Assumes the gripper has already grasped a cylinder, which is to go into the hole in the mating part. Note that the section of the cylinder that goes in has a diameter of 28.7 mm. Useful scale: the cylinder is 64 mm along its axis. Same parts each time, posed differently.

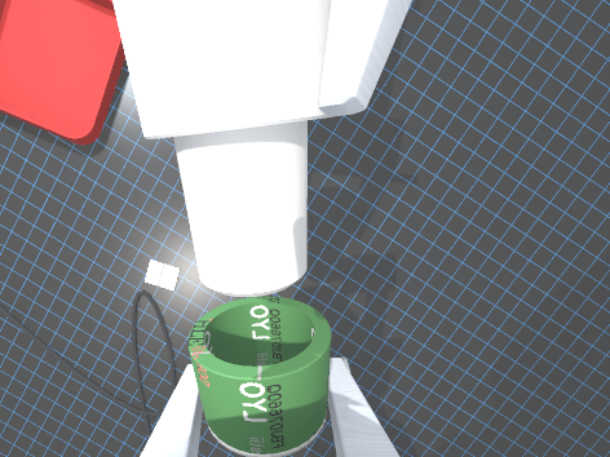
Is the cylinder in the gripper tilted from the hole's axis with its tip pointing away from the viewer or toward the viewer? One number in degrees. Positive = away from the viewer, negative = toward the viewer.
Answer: 0
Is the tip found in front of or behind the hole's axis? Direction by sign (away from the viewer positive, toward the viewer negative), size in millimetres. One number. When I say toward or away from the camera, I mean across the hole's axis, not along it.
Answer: 0.0
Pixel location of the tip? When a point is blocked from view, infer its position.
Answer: (253, 275)

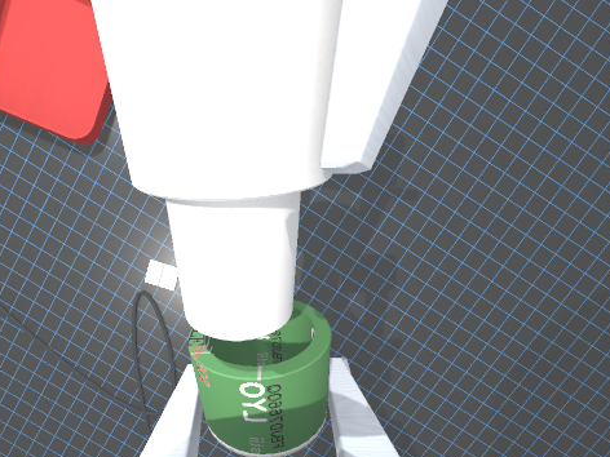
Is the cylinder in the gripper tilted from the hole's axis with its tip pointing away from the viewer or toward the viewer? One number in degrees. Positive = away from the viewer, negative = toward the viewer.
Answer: 4
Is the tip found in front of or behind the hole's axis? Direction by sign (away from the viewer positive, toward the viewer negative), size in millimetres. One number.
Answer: -5.2
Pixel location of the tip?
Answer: (238, 312)

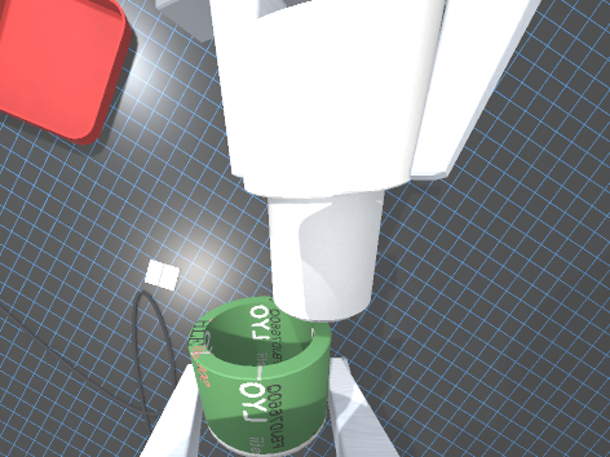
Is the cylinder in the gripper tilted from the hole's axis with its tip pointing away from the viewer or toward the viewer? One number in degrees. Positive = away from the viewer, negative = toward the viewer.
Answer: 0
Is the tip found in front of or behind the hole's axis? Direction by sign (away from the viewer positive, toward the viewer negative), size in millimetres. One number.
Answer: 8.9
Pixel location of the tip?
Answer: (320, 300)

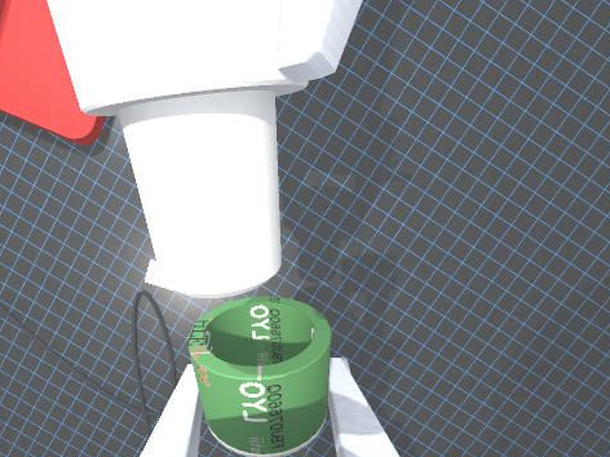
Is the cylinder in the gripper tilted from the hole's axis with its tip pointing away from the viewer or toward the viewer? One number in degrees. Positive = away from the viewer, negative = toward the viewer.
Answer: 0
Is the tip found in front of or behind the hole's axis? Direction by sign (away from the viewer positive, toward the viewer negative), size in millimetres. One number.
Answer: -7.8
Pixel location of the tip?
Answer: (222, 273)

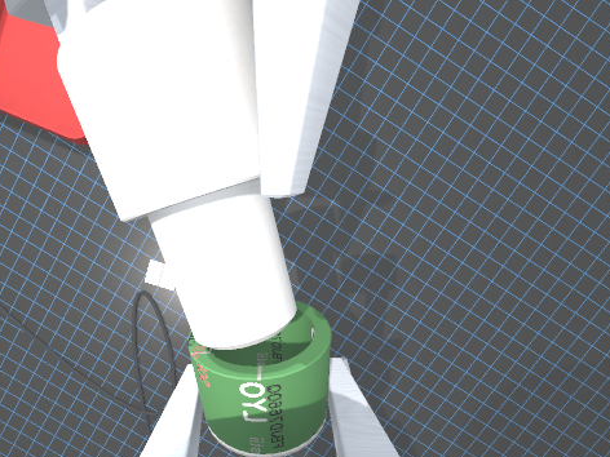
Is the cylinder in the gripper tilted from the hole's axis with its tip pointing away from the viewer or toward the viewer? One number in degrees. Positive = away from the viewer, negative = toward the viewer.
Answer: -10
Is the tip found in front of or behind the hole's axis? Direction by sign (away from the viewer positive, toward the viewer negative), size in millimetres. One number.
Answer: -6.6
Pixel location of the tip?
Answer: (246, 326)
